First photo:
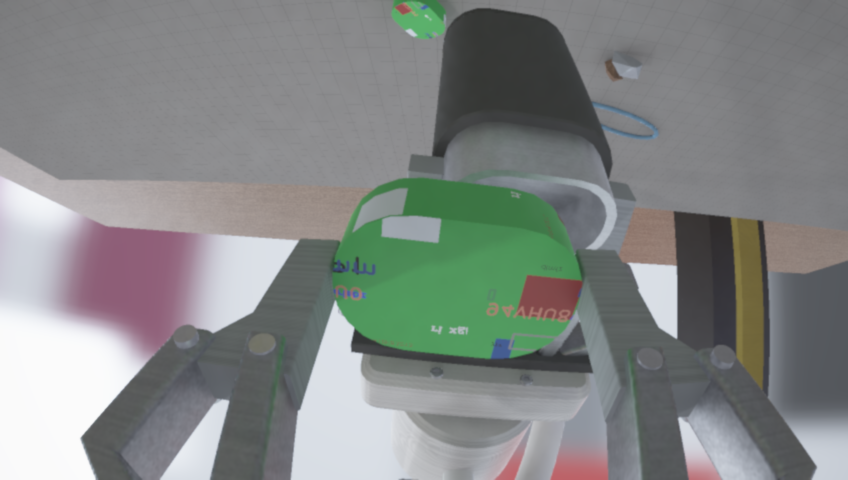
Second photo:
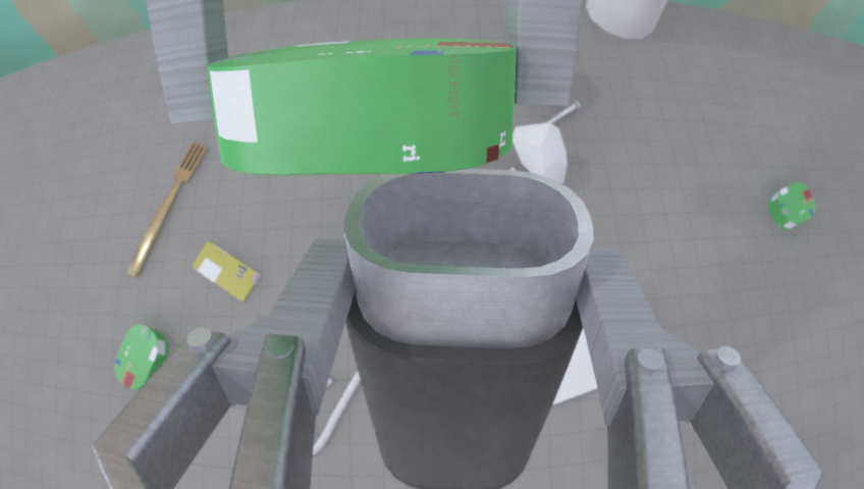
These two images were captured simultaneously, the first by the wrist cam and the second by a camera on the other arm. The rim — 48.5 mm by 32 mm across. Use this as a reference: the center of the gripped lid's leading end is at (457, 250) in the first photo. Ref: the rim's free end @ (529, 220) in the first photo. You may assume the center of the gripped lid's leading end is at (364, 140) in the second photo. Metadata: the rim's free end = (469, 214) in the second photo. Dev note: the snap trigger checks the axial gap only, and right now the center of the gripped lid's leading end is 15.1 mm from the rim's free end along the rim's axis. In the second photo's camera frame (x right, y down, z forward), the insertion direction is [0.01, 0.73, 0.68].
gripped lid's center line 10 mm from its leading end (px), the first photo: (457, 275)
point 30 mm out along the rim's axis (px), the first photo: (538, 314)
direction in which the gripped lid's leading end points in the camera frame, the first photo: [0.07, -0.55, 0.84]
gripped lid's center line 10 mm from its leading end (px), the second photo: (361, 86)
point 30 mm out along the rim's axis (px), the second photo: (475, 68)
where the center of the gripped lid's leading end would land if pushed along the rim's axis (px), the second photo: (372, 205)
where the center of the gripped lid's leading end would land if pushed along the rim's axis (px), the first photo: (459, 206)

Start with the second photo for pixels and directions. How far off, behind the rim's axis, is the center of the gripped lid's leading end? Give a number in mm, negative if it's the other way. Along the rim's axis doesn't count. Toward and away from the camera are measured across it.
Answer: +4.1

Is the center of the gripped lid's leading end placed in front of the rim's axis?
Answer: no

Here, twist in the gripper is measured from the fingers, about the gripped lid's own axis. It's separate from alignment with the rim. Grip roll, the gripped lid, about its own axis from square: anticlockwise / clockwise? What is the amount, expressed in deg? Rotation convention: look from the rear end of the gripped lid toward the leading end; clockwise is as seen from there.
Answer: 5 degrees clockwise

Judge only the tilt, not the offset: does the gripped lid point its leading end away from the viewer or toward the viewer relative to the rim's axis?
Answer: toward

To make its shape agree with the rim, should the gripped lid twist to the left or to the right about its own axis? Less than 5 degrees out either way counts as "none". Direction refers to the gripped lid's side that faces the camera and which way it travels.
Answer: none

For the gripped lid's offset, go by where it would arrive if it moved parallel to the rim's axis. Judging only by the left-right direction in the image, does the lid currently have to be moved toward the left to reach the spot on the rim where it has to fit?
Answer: No

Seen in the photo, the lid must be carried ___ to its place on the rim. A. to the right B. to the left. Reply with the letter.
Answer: A
